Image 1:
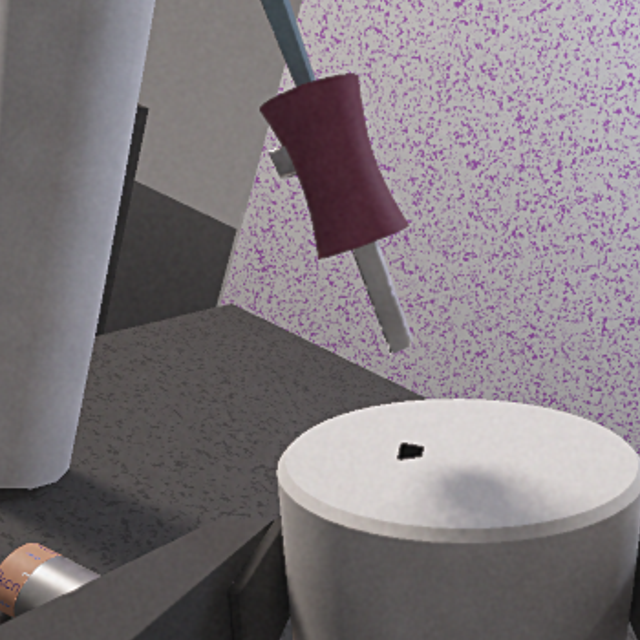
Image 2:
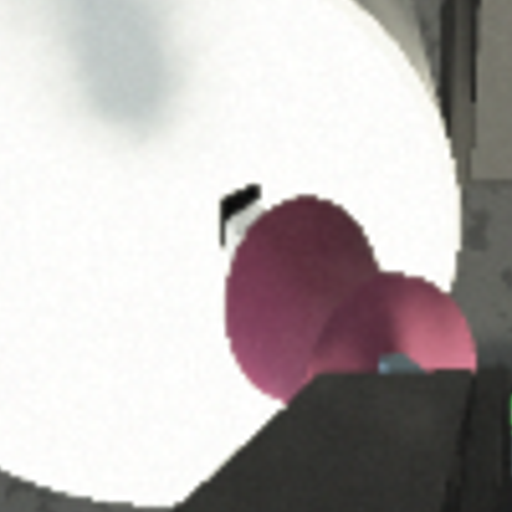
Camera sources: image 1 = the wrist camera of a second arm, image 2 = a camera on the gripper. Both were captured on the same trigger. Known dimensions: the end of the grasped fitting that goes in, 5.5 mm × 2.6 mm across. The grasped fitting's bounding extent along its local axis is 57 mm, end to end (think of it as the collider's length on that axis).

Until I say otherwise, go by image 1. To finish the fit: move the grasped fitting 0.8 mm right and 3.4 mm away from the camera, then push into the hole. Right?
No. Swing the grasped fitting's tail end 19° right, pivoting on its tip. Turn it 3° clockwise, as seen from its tail end. Then make that move, and push it straight in.
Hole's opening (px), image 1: (411, 451)
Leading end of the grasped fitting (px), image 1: (402, 345)
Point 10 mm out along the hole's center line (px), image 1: (409, 373)
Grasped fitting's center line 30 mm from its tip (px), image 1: (296, 57)
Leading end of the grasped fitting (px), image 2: (243, 242)
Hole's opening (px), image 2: (239, 222)
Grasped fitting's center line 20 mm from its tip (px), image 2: (349, 347)
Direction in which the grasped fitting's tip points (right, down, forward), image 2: [-0.44, -0.29, 0.85]
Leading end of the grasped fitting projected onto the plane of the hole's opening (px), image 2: (247, 178)
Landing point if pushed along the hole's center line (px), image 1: (404, 461)
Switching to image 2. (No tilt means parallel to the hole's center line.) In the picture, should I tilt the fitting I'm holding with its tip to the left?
No
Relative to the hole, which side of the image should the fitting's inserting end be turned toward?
Right
